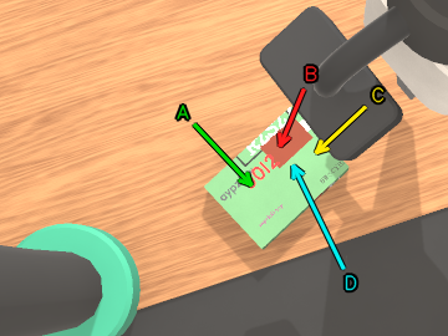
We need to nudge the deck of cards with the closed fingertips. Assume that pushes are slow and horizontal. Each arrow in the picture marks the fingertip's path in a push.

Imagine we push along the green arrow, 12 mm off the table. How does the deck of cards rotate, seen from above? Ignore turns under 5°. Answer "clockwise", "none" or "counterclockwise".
counterclockwise
